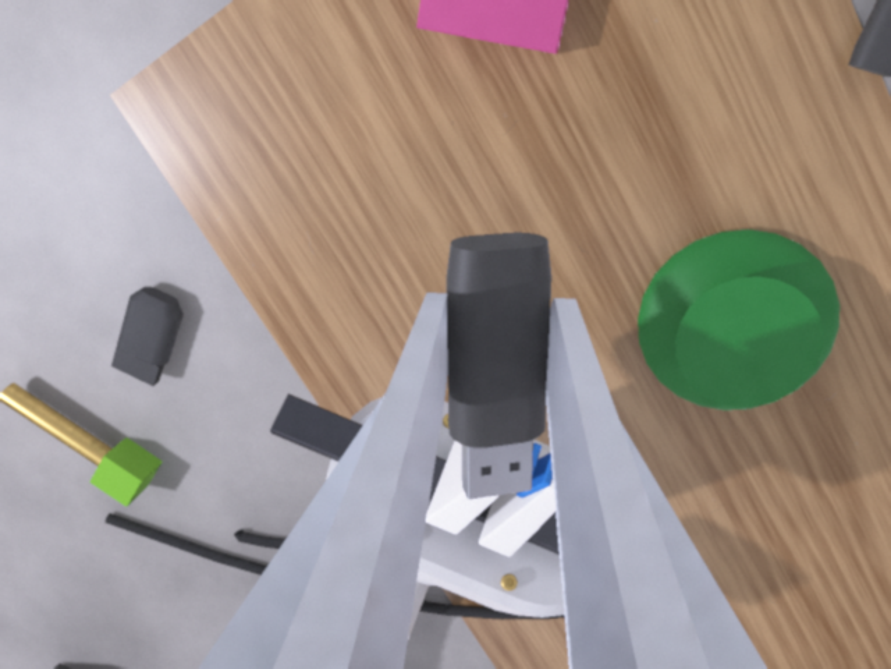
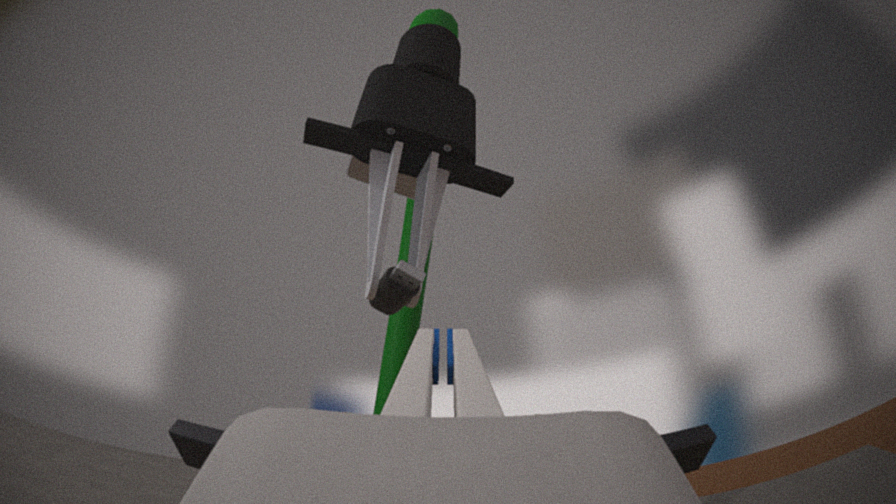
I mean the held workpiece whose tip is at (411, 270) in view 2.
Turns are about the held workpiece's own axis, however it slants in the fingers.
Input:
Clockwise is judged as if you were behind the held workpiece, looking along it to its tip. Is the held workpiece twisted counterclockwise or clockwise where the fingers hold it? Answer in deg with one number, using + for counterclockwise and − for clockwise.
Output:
18
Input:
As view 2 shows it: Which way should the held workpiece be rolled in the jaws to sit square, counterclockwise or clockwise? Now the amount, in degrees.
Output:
18° counterclockwise
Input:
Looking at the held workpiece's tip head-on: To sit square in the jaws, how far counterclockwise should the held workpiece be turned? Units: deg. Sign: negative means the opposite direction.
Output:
18
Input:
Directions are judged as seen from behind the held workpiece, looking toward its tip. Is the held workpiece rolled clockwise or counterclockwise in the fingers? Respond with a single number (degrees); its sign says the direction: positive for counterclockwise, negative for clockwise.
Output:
18
